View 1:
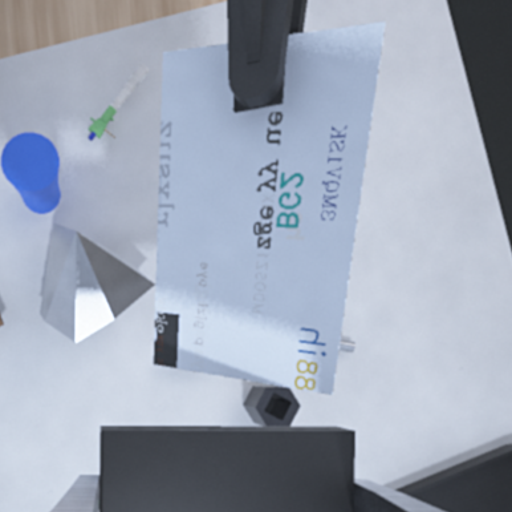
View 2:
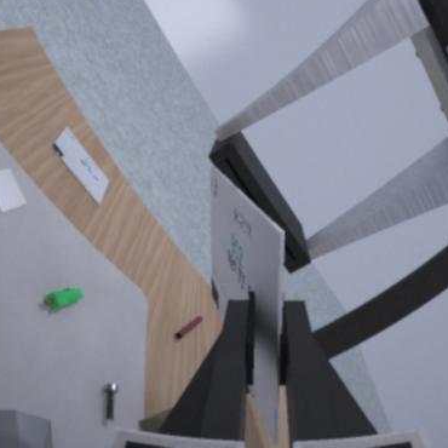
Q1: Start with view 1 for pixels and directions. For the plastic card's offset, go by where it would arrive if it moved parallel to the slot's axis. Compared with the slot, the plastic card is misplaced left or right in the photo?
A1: Right
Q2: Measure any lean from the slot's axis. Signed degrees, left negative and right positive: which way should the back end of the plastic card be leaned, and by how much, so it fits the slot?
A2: -3.4°
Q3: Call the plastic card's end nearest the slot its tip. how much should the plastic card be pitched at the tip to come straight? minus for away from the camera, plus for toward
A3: +16.2°
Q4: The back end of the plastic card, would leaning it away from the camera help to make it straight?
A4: Yes
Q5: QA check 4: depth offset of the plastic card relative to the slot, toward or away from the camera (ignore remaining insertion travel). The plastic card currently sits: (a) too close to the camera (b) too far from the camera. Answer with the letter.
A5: b
